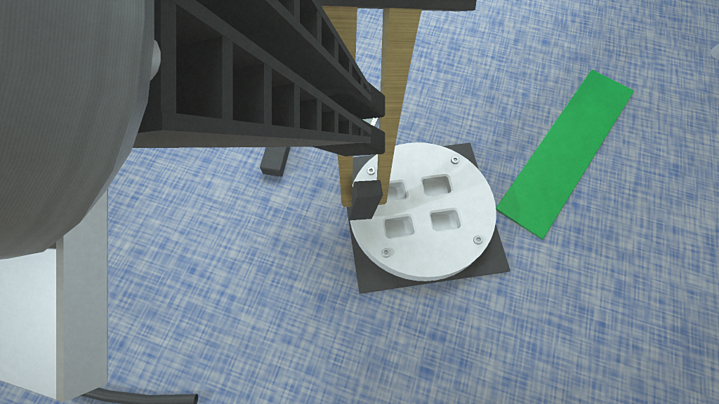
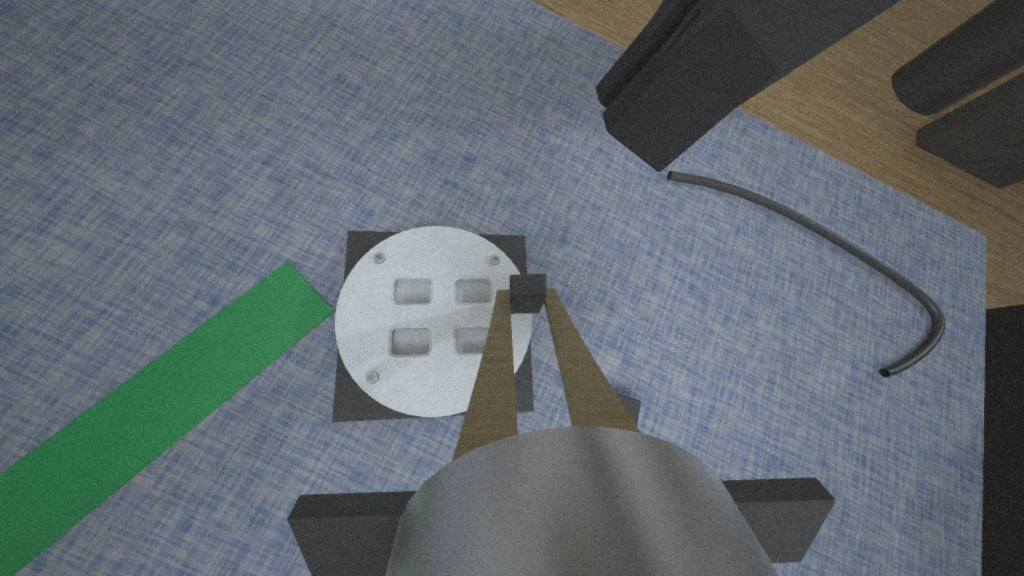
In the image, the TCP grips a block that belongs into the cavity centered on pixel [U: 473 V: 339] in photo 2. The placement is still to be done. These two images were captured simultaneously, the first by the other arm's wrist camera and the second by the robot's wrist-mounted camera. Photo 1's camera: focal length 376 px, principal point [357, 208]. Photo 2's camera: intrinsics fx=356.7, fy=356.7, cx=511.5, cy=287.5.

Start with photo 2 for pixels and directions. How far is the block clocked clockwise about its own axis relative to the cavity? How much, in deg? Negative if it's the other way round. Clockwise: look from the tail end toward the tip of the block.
+1

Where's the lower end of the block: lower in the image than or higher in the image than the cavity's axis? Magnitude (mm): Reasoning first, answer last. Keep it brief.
Tip at [524, 304], cavity at [473, 339]
Gap along the axis ≈ 10.1 mm
Pushed straight in, it lands at [520, 307]
Its miss has a component of 33.3 px toward the top of the picture
Scale that way ≈ 1.66 px/mm
Offset = 33.3 / 1.66 = 20.1 mm
Answer: 20.1 mm higher

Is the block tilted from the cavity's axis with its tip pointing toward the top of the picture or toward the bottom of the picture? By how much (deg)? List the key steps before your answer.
Tip at [524, 304]
30 mm back along its center line: [527, 291]
If it were straight, that would be at [535, 291]
The difference has a component of 0.4 px toward the top of the picture
At about 1.93 px/mm, that's 0.4 / 1.93 = 0.2 mm
Its tail end leans asin(0.2 / 30) = 0° that way
Answer: 0°

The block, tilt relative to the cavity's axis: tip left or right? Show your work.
Tip at [524, 304]
30 mm back along its center line: [527, 291]
If it were straight, that would be at [535, 291]
The difference has a component of 8.3 px left
At about 1.95 px/mm, that's 8.3 / 1.95 = 4.3 mm
Its tail end leans asin(4.3 / 30) = 8° that way, so its tip points right
Answer: right

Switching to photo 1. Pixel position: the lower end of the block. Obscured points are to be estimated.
[359, 212]

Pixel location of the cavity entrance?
[392, 190]

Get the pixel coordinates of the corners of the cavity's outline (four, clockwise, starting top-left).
[377, 184], [403, 180], [407, 197], [380, 201]

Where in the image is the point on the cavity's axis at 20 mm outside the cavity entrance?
[394, 178]

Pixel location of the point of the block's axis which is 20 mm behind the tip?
[363, 201]

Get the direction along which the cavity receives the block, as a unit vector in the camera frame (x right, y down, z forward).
[0.00, 0.40, 0.92]

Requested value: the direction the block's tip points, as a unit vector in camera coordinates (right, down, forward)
[-0.14, 0.40, 0.91]

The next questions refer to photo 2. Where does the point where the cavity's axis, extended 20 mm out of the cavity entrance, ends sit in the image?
[475, 335]

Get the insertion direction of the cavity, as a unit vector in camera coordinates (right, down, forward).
[-0.16, 0.25, 0.95]

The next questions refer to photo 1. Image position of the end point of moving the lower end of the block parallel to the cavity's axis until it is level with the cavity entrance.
[359, 218]
